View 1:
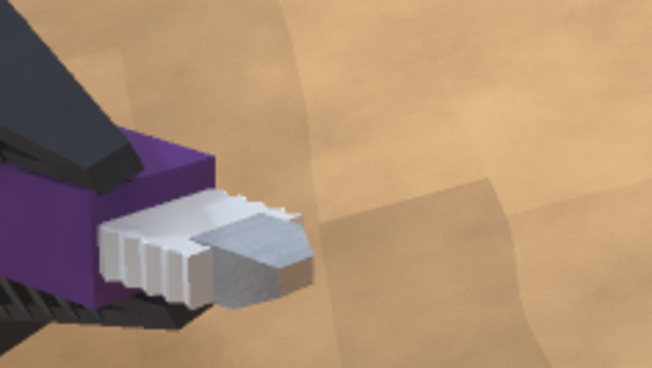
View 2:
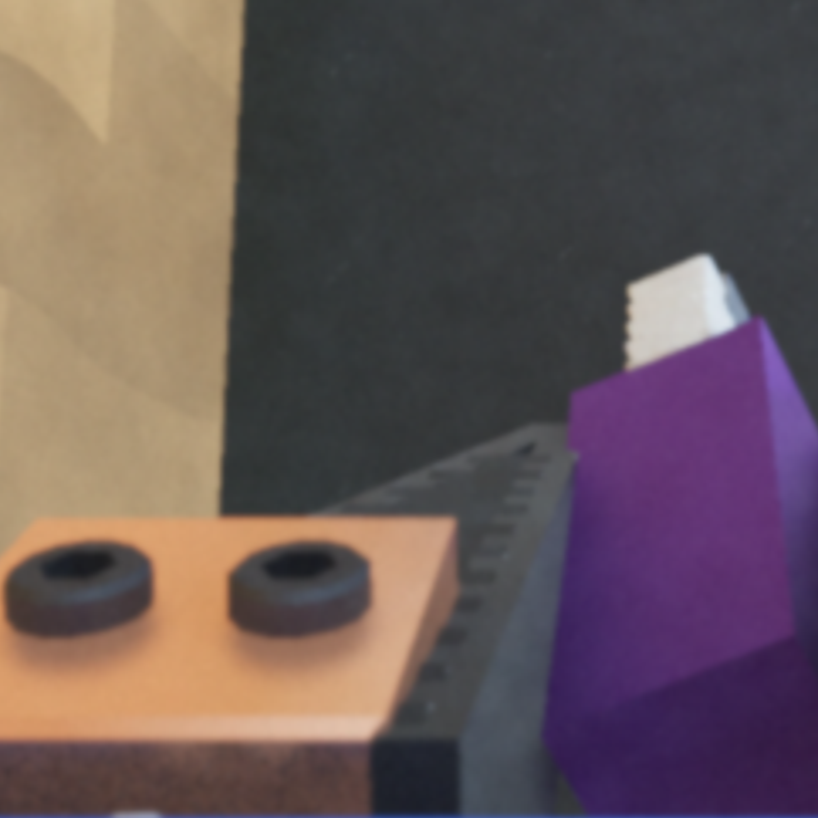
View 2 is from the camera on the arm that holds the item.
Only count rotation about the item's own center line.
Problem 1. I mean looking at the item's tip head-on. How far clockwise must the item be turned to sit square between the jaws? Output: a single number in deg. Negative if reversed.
-24
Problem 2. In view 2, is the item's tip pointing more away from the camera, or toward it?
Away
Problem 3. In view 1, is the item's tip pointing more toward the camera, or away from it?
Toward
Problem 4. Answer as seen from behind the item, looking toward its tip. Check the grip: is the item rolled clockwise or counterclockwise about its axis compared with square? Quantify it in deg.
Counterclockwise, 24°
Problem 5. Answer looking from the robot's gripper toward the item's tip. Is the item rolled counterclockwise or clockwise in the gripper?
Counterclockwise
